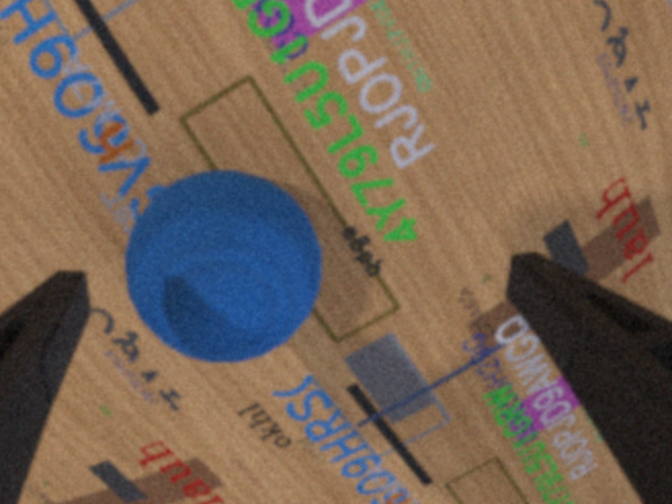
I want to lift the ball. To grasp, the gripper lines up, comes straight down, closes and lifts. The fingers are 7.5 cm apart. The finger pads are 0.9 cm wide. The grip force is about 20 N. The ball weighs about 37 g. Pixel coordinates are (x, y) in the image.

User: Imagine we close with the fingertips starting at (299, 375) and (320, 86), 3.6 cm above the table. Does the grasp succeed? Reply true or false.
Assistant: false
